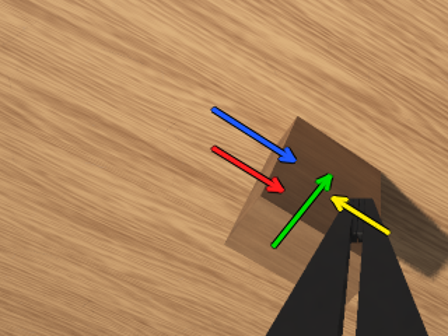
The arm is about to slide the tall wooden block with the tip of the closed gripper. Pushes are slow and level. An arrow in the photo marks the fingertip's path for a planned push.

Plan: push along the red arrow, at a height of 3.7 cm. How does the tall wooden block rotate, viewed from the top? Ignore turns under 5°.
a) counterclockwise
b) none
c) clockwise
a
